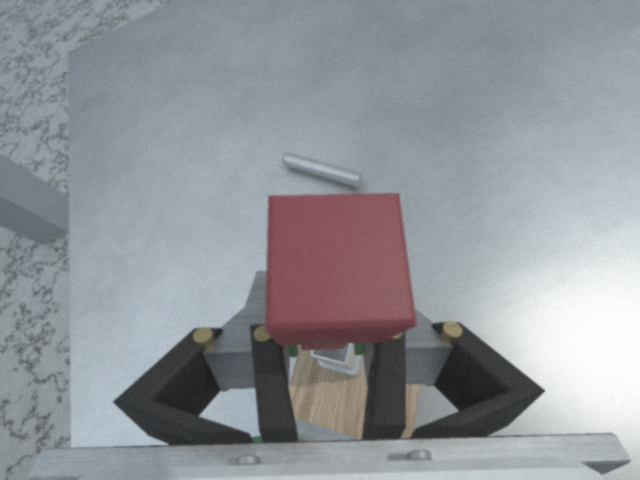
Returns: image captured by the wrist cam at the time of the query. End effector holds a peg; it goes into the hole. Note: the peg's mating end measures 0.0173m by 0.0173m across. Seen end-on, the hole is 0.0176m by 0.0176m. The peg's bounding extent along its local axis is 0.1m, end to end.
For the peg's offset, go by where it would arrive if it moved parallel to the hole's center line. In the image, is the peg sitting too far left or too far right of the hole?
Right

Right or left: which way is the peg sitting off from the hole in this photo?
right

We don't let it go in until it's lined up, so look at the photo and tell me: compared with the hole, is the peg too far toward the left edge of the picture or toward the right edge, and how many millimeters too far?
Toward the right edge, 0.8 mm

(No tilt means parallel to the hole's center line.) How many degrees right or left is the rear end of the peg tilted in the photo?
14° right.

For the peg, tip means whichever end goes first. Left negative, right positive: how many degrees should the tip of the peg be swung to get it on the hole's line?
14°

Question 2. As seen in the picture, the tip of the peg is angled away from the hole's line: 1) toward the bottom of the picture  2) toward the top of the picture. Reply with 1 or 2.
2

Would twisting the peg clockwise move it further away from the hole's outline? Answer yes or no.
No
